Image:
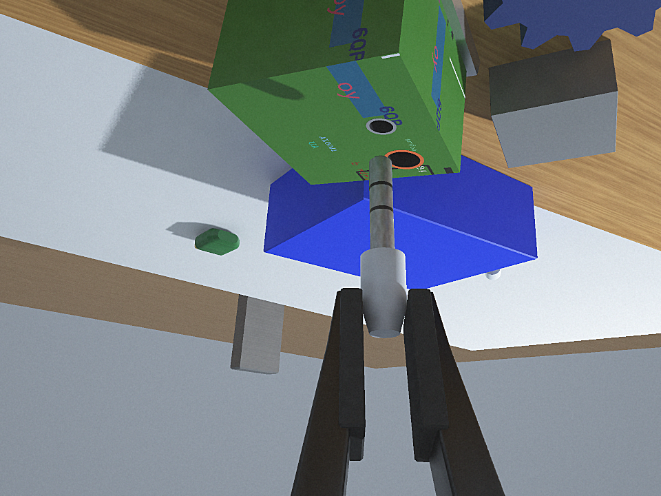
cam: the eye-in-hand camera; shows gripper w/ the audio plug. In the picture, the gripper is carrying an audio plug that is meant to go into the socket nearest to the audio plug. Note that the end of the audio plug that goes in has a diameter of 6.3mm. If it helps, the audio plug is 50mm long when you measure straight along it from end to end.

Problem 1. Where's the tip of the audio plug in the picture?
(380,159)

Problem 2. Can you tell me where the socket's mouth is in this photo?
(381,126)

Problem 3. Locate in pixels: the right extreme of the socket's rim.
(393,127)

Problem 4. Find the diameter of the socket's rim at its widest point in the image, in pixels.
24

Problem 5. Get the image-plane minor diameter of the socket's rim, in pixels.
13

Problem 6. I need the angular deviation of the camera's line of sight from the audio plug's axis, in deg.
55

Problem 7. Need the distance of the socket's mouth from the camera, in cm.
15.8 cm

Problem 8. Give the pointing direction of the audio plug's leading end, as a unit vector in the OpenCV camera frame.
[0.02, -0.90, 0.43]

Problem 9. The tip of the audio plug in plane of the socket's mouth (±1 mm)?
No

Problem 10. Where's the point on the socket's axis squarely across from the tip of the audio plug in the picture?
(377,159)

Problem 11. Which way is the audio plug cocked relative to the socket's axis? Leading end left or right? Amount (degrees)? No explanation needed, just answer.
7° left

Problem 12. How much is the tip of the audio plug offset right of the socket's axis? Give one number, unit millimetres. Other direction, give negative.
0.8

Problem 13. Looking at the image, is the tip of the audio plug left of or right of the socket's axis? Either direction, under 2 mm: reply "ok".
ok

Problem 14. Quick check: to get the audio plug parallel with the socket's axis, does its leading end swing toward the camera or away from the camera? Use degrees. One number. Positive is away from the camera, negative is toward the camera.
-8

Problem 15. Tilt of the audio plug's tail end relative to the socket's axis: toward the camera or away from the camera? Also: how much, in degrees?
8° toward
